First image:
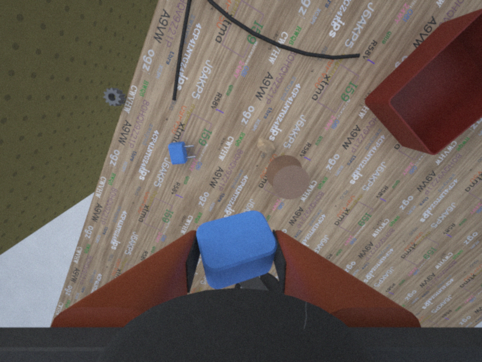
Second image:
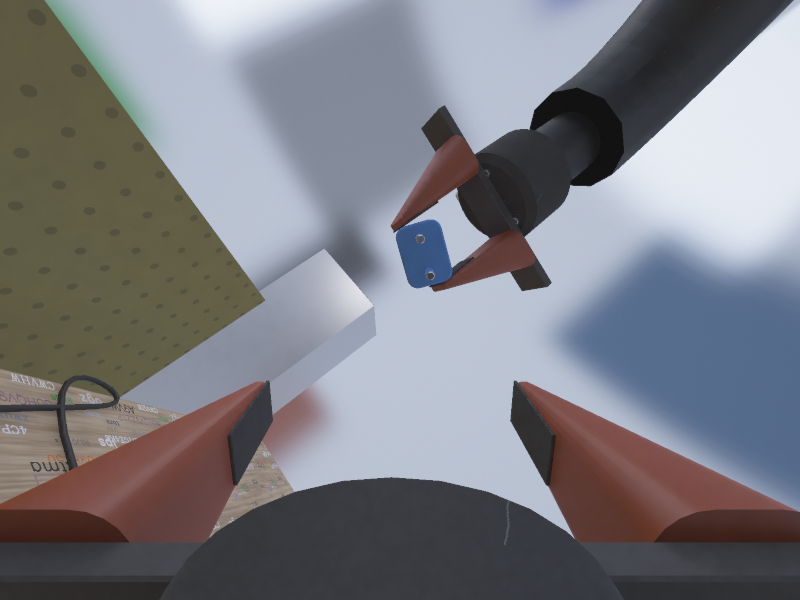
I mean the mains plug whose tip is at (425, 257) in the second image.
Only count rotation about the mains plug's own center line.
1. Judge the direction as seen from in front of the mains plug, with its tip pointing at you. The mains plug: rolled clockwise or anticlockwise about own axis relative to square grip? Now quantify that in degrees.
18° clockwise

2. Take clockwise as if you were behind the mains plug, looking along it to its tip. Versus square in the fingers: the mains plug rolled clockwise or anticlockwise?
Anticlockwise

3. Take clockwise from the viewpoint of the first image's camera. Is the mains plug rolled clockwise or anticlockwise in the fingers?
Anticlockwise
